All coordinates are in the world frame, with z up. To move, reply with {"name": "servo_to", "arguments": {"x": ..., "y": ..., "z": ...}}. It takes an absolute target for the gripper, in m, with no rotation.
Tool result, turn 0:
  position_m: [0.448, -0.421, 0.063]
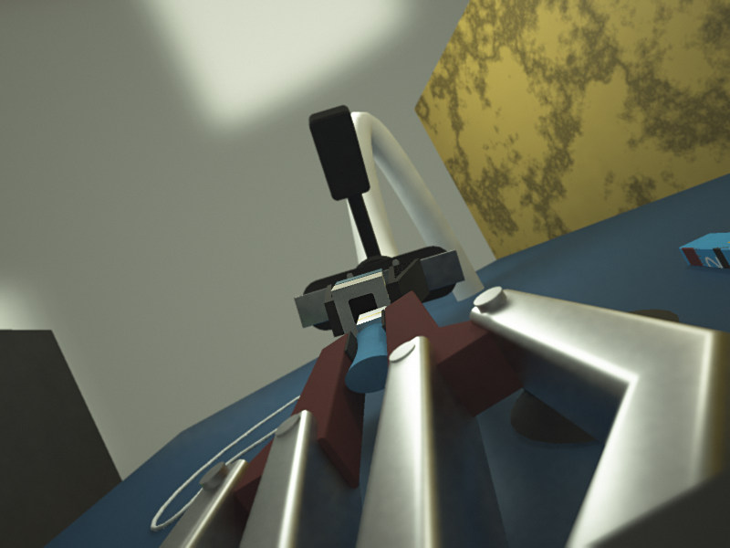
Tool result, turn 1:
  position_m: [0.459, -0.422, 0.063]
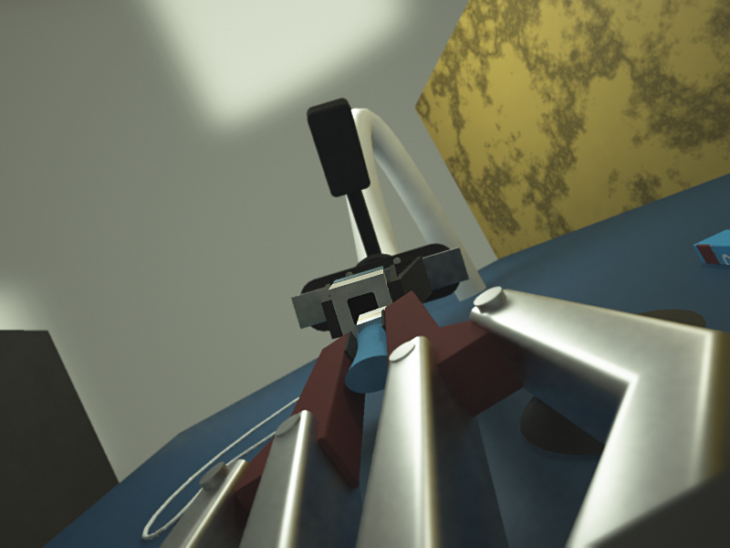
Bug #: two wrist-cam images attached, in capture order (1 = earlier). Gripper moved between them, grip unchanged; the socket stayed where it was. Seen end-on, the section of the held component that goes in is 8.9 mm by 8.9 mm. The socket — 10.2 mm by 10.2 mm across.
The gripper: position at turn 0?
[0.448, -0.421, 0.063]
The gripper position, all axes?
[0.459, -0.422, 0.063]
